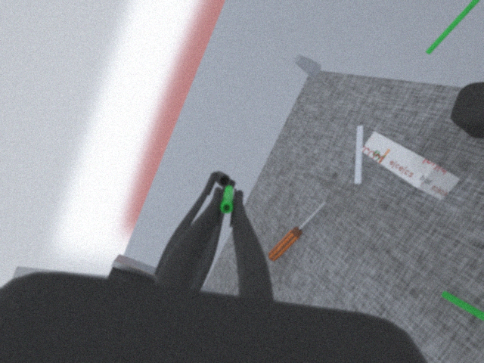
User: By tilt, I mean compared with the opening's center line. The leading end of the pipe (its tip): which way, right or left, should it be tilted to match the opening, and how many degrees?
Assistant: Left, 8.2°

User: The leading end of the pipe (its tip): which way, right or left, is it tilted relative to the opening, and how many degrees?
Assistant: Right, 8.2°

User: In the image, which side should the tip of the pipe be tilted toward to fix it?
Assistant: Left

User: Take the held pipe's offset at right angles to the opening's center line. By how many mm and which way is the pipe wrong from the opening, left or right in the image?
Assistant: 2.6 mm right

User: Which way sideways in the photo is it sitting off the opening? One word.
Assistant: right

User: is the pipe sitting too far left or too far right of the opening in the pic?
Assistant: too far right

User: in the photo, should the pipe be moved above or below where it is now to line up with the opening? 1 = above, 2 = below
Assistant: 1
